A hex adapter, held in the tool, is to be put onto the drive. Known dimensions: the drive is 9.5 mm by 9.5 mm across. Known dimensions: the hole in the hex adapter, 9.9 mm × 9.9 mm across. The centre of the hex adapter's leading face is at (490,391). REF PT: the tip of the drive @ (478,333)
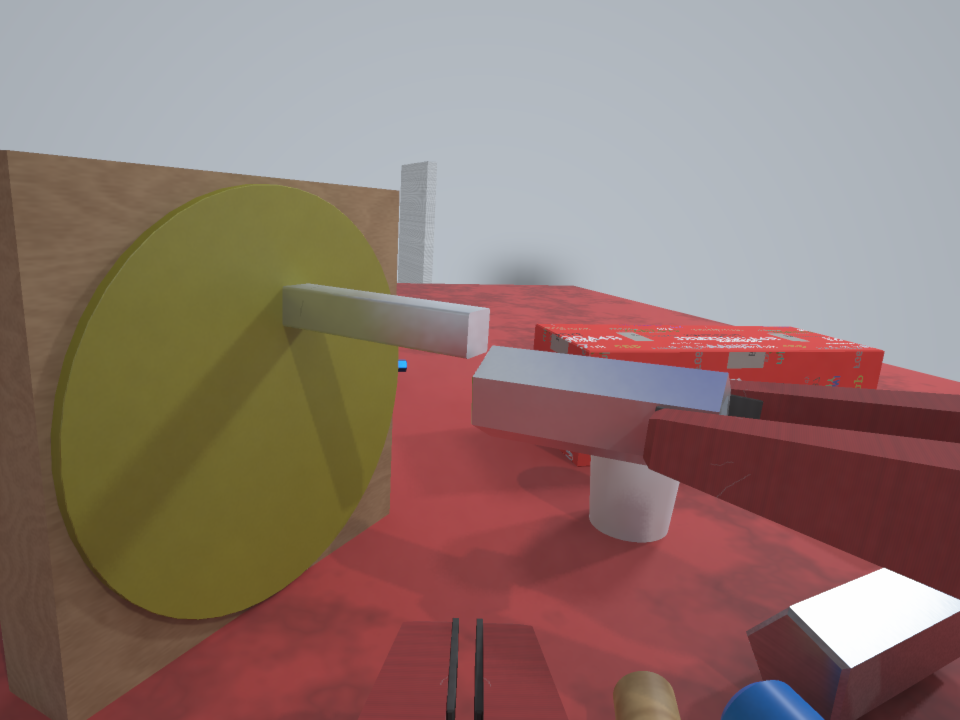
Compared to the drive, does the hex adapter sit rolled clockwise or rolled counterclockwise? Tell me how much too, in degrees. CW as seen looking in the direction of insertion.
0 deg
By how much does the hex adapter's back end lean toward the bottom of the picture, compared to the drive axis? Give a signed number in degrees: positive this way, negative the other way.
-2
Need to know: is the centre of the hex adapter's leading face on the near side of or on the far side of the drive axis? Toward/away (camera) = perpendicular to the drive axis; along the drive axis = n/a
far side
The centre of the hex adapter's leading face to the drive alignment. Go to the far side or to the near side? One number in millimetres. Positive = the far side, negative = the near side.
-1.6
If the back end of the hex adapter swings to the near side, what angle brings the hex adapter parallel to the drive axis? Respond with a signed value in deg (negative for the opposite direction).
-1
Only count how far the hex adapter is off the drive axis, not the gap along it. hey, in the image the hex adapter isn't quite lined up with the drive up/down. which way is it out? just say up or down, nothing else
down
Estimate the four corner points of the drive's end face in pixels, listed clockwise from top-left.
(469,312), (490,307), (487,351), (466,359)
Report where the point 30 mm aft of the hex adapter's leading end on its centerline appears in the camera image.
(636,413)
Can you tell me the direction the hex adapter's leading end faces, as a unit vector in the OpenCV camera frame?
[-0.89, -0.11, 0.45]
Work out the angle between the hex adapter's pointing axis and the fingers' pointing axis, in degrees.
5 deg
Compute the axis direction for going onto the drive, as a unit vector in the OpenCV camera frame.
[-0.89, -0.16, 0.43]
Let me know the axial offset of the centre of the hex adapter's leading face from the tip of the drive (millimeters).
4.2 mm
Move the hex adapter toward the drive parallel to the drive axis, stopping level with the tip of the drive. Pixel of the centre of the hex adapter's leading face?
(472,387)
